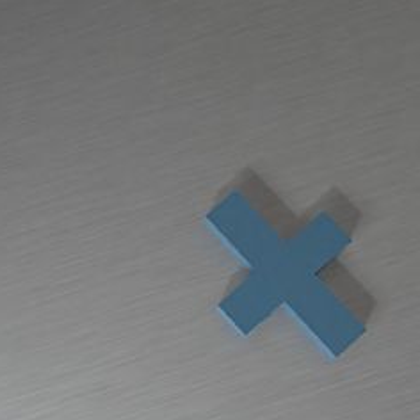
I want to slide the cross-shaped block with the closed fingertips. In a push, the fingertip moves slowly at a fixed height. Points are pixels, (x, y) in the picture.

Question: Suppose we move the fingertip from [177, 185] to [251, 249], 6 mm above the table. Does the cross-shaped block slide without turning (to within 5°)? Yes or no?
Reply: Yes
